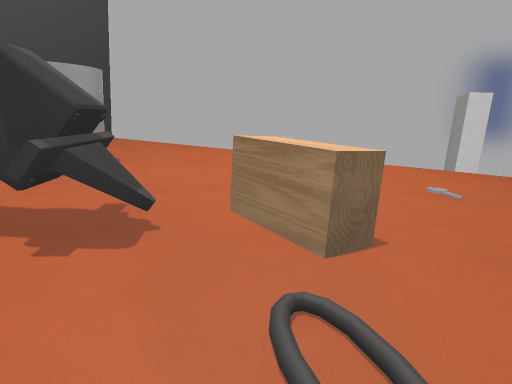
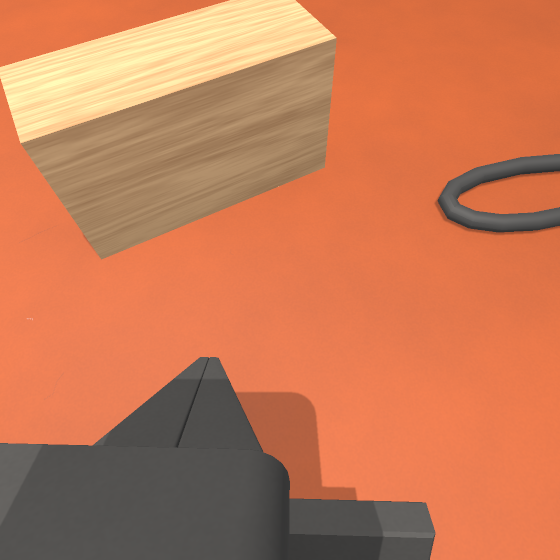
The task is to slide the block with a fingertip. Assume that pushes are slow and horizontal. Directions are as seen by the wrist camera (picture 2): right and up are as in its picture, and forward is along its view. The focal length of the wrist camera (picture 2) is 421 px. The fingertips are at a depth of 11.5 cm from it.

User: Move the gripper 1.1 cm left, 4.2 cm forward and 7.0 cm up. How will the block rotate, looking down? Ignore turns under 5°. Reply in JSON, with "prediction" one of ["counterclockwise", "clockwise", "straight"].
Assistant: {"prediction": "straight"}

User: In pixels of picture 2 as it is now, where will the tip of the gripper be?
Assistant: (199, 154)

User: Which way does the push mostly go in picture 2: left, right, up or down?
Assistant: up

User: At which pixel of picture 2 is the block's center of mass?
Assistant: (188, 126)

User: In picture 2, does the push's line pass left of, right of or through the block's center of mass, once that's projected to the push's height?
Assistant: Through it
